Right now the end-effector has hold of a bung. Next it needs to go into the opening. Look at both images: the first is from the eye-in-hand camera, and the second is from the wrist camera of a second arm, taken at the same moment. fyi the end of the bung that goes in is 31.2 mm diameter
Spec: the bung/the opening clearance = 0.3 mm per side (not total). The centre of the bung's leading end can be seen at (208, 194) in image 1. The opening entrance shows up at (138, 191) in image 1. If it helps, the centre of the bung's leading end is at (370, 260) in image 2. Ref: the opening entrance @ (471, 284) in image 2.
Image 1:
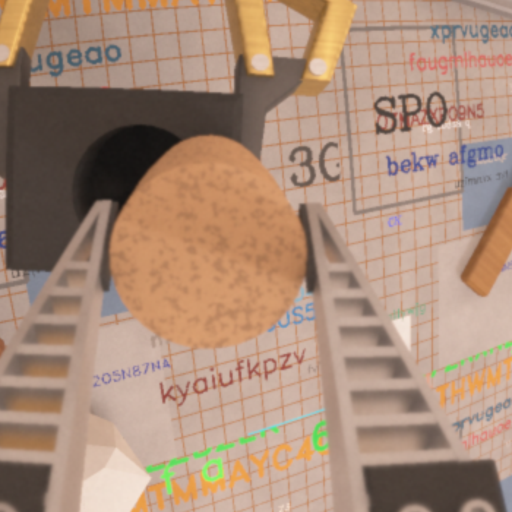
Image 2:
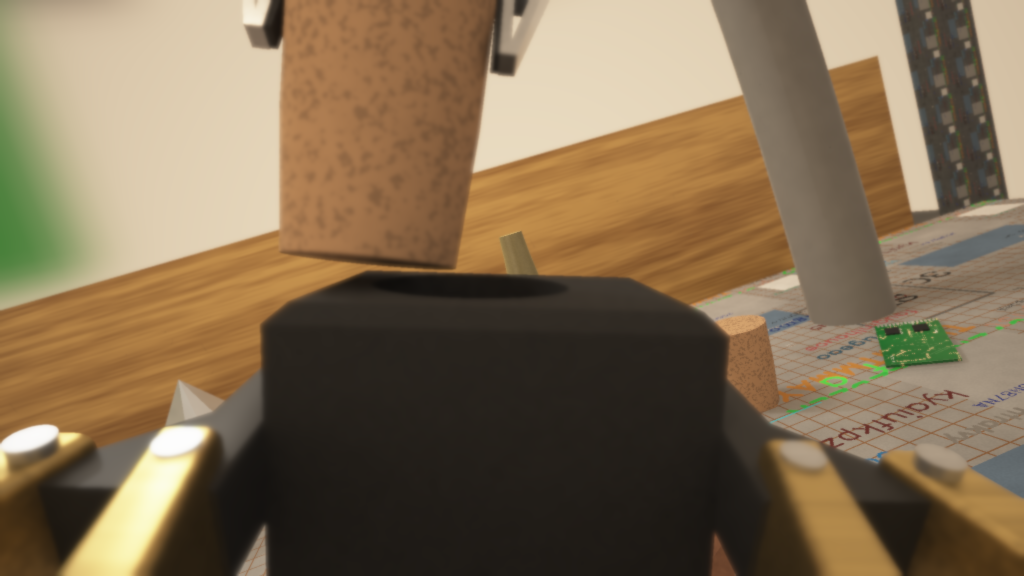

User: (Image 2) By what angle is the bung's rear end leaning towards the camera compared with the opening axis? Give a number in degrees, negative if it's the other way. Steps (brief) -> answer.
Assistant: If it were straight, the bung would be seen about 85° from end-on
It's seen about 93° from end-on
Its rear end leans 93 - 85 = 8° farther from the camera, so its leading end points closer to the camera
Answer: -8
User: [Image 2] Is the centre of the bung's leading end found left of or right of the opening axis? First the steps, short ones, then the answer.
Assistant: Leading end at (370, 260), opening at (471, 284)
Gap along the axis ≈ 3.4 mm
Pushed straight in, it lands at (370, 282)
Its miss has a component of 100.6 px left
Scale that way ≈ 6.25 px/mm
Offset = 100.6 / 6.25 = 16.1 mm
Answer: Left
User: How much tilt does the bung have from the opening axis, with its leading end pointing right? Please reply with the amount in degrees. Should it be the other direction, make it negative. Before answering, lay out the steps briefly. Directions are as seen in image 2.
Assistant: Leading end at (370, 260)
30 mm back along its center line: (387, 77)
If it were straight, that would be at (371, 66)
The difference has a component of 14.9 px right
At about 6.49 px/mm, that's 14.9 / 6.49 = 2.3 mm
Its rear end leans asin(2.3 / 30) = 4° that way, so its leading end points left
Answer: -4
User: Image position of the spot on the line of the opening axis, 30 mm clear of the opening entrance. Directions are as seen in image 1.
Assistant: (132, 207)
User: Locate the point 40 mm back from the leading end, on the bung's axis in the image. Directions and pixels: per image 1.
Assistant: (208, 251)
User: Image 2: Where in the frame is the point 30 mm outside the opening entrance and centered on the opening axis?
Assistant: (475, 94)
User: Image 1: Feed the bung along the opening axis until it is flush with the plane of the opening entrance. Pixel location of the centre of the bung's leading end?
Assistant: (207, 192)
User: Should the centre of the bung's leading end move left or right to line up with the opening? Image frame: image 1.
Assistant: Left
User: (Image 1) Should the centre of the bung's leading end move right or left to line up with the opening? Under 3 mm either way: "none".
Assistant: Left
